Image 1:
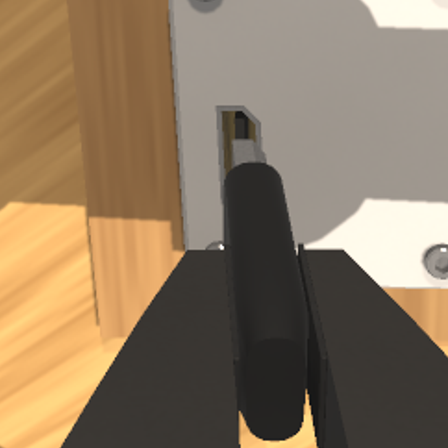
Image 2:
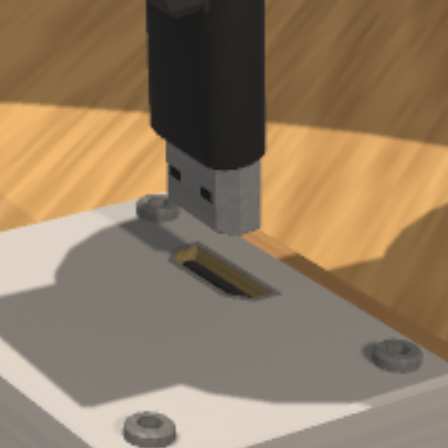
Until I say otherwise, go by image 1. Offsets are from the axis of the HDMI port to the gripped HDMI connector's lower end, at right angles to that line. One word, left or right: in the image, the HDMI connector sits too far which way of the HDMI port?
right
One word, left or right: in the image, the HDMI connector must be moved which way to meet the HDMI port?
left
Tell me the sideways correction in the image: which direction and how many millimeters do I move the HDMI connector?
Left, 1.7 mm
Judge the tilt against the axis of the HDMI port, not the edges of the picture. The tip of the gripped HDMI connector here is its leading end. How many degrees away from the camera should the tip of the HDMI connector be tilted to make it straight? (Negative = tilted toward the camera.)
-2°
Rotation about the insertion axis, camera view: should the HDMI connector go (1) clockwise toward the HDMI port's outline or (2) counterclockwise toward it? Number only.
2
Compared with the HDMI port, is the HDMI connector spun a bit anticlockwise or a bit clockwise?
clockwise
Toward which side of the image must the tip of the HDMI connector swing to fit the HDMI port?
Right
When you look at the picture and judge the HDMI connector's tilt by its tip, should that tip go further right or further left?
The tip should go further right.
